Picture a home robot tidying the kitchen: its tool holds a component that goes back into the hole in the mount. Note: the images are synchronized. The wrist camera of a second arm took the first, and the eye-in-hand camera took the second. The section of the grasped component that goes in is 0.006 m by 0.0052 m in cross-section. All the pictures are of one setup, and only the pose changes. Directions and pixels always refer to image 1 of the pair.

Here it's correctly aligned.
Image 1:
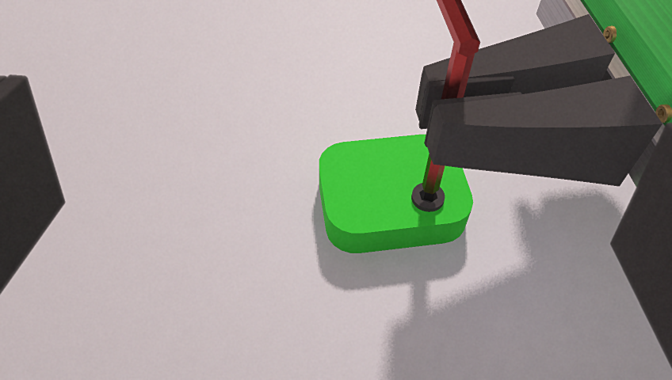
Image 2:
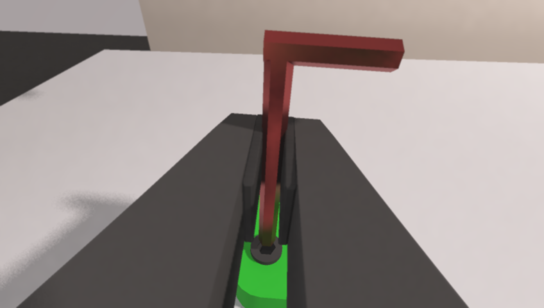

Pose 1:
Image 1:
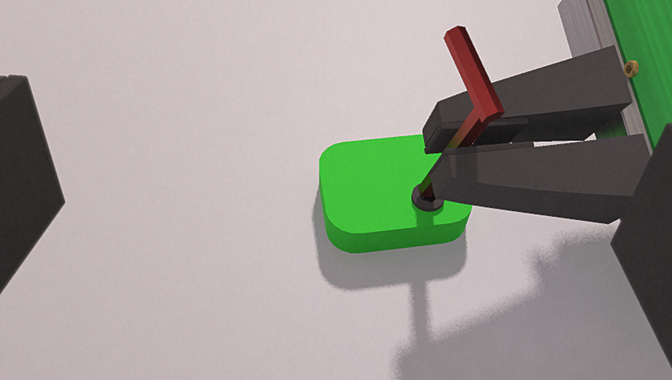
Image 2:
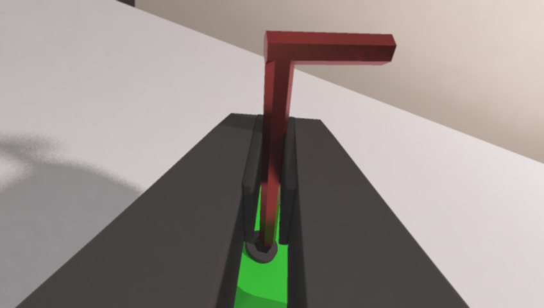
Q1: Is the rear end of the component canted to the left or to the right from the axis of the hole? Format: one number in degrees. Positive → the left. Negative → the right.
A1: -9.5

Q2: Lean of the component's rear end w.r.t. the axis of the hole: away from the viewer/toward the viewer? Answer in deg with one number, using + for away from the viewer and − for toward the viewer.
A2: -15.9

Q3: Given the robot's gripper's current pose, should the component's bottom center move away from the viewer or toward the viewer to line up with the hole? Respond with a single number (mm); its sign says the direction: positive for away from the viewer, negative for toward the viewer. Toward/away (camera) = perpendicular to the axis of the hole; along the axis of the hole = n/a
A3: -1

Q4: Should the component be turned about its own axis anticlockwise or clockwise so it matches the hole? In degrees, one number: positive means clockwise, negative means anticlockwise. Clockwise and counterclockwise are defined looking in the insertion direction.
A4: 11.9

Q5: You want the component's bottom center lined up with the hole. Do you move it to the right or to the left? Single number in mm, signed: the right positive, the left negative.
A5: 1
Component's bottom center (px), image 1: [425, 189]
